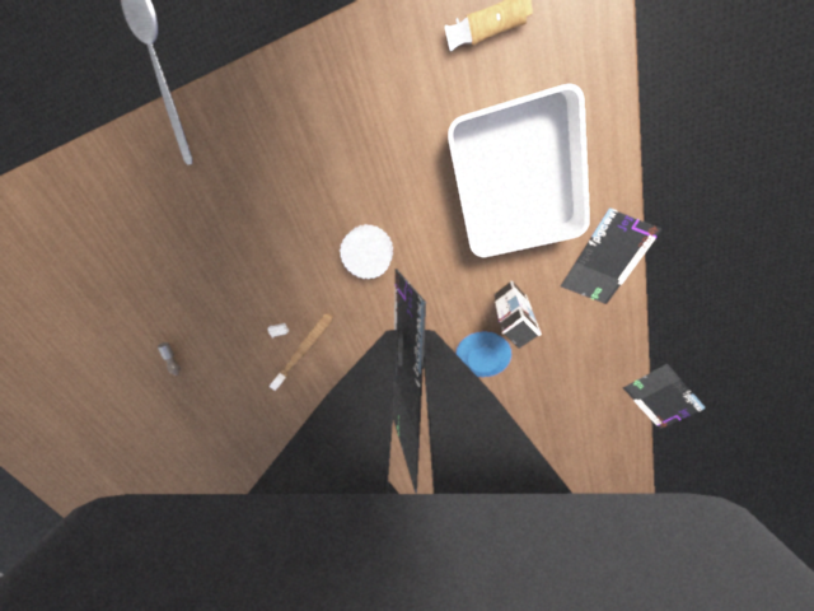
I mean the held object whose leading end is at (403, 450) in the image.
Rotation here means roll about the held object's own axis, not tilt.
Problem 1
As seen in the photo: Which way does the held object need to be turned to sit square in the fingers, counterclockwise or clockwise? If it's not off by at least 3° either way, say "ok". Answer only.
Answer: Clockwise
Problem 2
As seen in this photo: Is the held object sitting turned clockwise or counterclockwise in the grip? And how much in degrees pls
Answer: Counterclockwise, 13°
